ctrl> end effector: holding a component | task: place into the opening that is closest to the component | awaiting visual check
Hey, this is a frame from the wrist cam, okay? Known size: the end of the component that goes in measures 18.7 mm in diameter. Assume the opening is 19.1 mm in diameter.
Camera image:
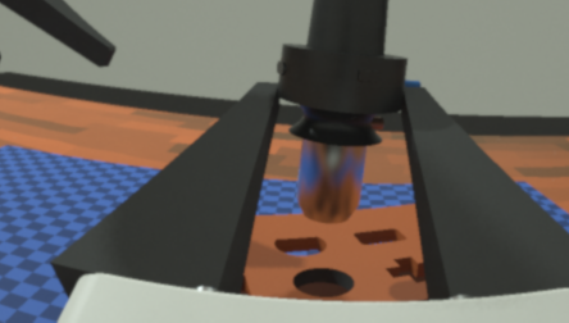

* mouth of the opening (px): (323,281)
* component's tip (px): (326,214)
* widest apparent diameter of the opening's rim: 62 px
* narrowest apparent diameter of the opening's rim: 29 px
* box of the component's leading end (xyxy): [303, 206, 349, 223]
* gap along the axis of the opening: 23.5 mm
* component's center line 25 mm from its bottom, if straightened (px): (330,133)

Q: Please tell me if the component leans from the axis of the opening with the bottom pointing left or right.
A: left

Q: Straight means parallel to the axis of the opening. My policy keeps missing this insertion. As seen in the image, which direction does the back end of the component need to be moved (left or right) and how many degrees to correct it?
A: Left, 4 degrees

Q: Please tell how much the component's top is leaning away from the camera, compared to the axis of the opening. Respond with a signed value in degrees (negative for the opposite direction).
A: 0
